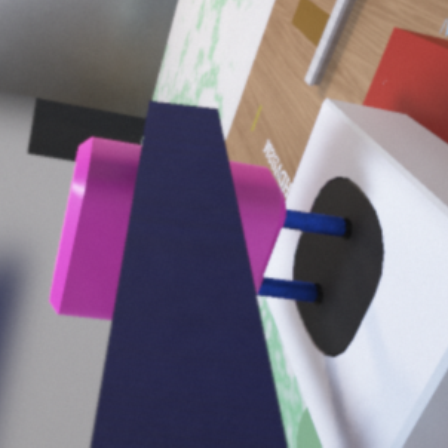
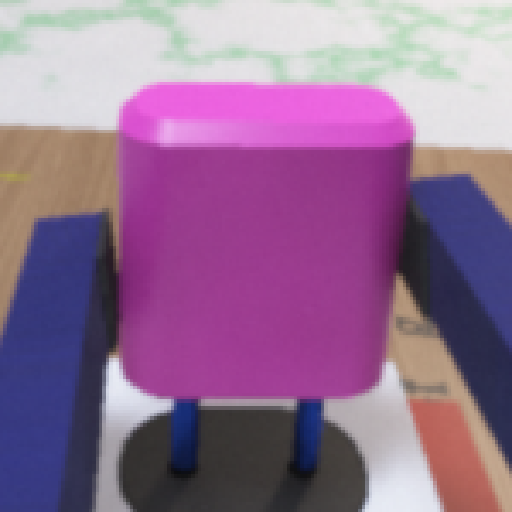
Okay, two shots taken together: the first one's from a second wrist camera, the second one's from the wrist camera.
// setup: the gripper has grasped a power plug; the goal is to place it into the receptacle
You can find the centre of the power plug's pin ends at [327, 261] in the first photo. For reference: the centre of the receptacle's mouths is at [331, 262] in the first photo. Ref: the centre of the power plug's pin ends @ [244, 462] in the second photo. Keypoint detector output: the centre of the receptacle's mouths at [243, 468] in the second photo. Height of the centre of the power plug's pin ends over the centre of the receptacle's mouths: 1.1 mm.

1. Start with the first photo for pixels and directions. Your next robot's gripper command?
It's lined up and straight, so slide it straight in.
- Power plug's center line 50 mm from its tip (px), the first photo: [115, 231]
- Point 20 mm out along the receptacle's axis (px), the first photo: [250, 250]
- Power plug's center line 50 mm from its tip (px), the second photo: [262, 177]
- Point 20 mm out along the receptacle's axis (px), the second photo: [250, 364]
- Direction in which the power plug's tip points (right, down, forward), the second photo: [-0.03, 0.88, 0.47]
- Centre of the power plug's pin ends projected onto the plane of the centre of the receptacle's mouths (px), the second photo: [244, 467]
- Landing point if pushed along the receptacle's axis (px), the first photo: [331, 261]

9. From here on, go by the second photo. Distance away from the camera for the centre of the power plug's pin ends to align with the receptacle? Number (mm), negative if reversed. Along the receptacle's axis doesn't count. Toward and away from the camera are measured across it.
-0.1
